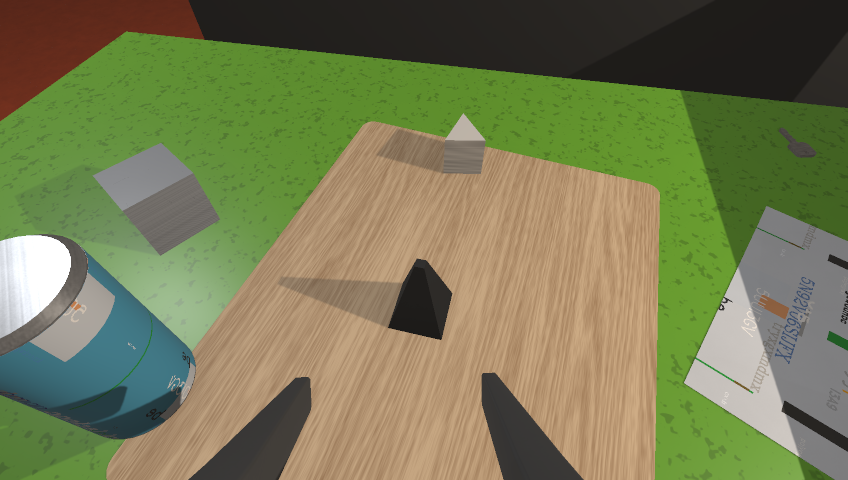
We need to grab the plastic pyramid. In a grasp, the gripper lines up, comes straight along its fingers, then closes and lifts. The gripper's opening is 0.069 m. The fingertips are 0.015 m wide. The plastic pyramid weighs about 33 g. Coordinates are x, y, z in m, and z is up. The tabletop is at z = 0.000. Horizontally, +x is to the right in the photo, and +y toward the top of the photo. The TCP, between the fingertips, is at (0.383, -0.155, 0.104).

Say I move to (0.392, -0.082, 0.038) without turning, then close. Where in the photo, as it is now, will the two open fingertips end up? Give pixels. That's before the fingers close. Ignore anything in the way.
(367, 310) and (475, 308)

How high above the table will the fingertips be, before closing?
0.038 m

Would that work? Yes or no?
No

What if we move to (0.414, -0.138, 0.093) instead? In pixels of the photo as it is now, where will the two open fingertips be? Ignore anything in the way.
(392, 362) and (546, 358)

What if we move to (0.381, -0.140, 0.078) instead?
(323, 379) and (468, 376)

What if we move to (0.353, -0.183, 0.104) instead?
(215, 470) and (406, 465)

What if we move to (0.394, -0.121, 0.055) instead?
(361, 359) and (487, 356)
